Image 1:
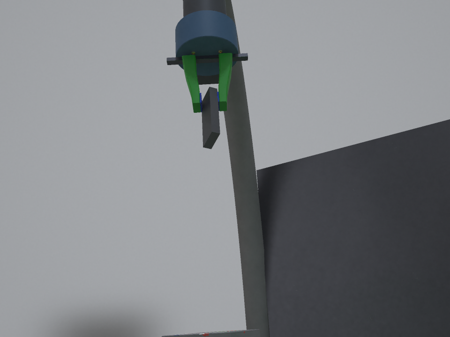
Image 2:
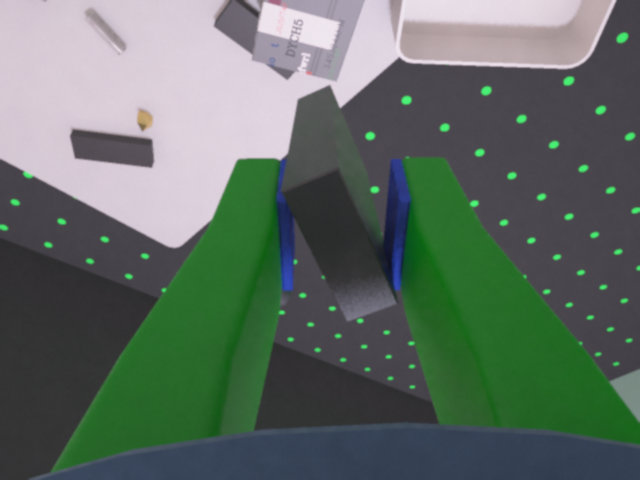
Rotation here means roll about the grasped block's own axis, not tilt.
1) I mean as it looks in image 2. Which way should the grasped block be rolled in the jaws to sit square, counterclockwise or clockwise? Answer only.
Clockwise
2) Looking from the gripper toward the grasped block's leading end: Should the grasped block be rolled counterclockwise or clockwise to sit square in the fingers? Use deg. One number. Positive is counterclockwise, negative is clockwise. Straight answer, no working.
-23
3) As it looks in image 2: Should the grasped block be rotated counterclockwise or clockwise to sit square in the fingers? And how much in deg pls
23° clockwise
